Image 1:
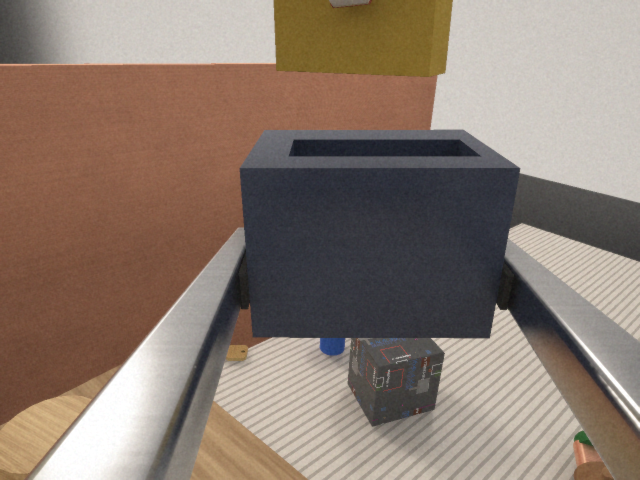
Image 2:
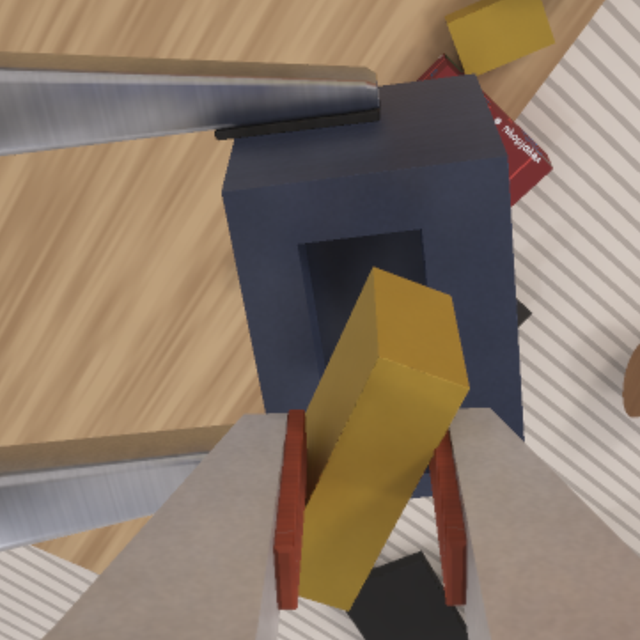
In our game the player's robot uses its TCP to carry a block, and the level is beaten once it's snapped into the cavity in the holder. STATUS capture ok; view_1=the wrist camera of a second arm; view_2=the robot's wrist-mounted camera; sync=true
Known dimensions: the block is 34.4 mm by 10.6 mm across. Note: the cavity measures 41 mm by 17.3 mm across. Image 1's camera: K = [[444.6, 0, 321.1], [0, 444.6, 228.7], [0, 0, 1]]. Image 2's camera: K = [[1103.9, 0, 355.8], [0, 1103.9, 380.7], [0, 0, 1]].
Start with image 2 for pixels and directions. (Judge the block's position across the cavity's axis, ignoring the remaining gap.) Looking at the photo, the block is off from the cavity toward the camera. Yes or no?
Yes
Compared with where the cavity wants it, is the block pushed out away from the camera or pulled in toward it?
Pulled in
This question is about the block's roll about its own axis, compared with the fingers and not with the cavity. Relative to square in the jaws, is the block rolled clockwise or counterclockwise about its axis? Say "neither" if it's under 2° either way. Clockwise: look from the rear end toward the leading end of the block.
clockwise
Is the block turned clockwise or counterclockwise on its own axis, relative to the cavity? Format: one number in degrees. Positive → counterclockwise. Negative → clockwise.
-29.8
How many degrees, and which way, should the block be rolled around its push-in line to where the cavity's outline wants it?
29.8° counterclockwise.
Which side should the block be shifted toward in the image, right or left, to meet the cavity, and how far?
Right, 2.6 mm
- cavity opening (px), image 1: [380, 147]
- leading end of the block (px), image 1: [357, 72]
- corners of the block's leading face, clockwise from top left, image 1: [276, 70], [302, 68], [445, 73], [429, 77]
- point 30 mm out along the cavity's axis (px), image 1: [387, 1]
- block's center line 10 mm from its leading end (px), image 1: [358, 19]
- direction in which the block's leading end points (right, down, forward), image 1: [0.00, 0.92, 0.40]
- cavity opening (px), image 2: [376, 364]
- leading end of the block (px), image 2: [359, 390]
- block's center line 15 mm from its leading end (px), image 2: [361, 455]
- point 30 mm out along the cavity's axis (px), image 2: [384, 485]
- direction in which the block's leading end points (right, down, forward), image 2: [-0.01, -0.51, 0.86]
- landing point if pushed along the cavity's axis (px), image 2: [357, 331]
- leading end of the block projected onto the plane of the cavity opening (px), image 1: [355, 149]
